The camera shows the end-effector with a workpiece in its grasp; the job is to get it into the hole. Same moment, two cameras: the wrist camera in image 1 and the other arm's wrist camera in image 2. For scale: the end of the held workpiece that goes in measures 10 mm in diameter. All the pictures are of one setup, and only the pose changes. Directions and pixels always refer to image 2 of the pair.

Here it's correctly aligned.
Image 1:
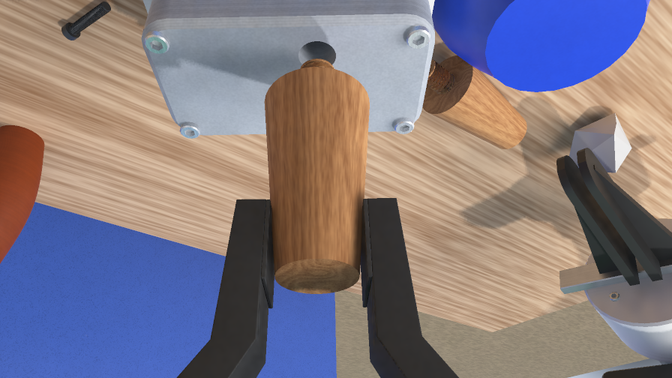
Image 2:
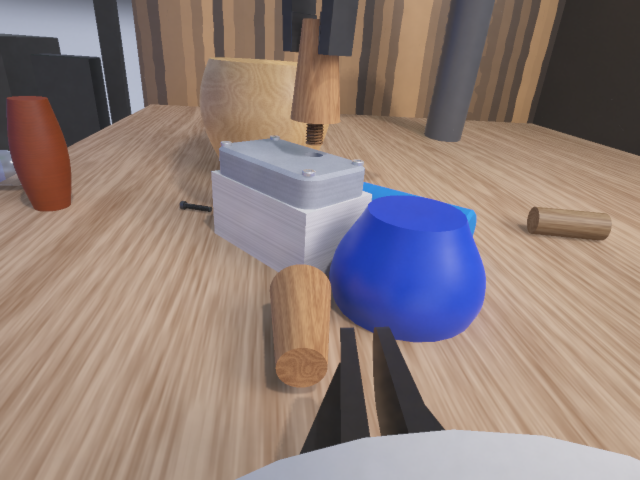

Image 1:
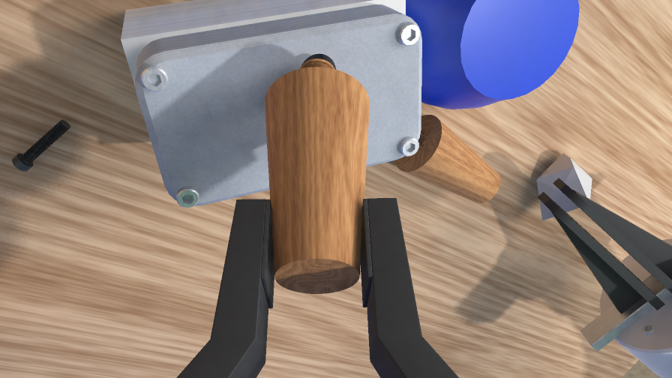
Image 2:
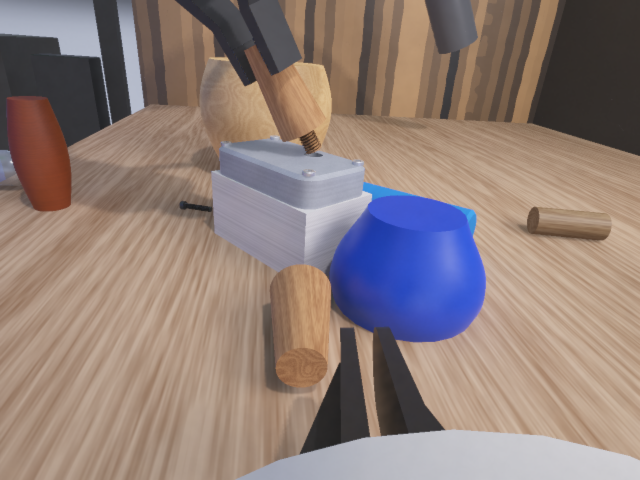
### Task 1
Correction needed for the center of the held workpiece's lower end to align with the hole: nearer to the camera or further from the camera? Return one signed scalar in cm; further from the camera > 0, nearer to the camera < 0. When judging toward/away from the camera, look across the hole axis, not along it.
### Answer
-0.14
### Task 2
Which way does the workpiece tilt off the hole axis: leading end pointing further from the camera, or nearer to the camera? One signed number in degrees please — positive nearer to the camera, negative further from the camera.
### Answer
-5
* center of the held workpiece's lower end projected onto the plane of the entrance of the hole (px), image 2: [314, 154]
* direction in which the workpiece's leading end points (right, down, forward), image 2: [0.43, 0.78, 0.45]

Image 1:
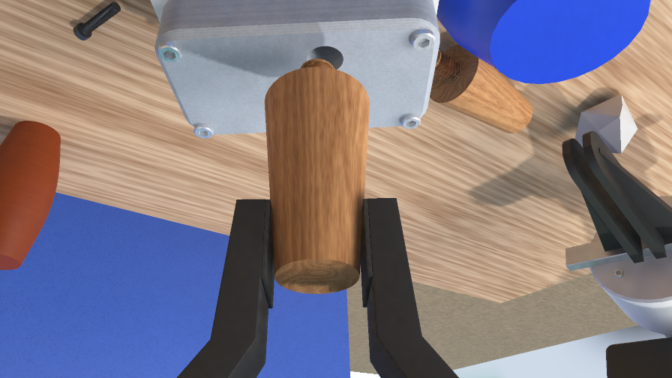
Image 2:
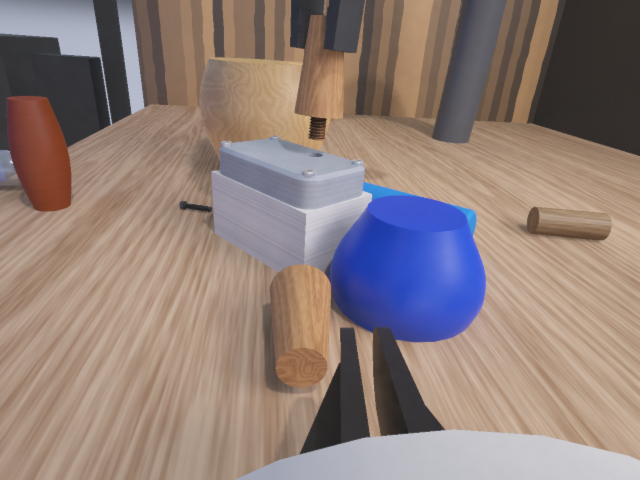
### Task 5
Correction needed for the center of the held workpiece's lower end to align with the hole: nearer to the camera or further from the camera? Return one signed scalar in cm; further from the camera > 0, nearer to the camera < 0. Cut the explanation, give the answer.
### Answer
-0.41
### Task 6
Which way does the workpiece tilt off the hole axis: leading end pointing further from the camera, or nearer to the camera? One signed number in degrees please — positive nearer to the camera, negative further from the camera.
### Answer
3
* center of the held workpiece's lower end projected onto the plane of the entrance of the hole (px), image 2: [315, 153]
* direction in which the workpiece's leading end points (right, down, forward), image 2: [-0.10, 0.92, 0.38]
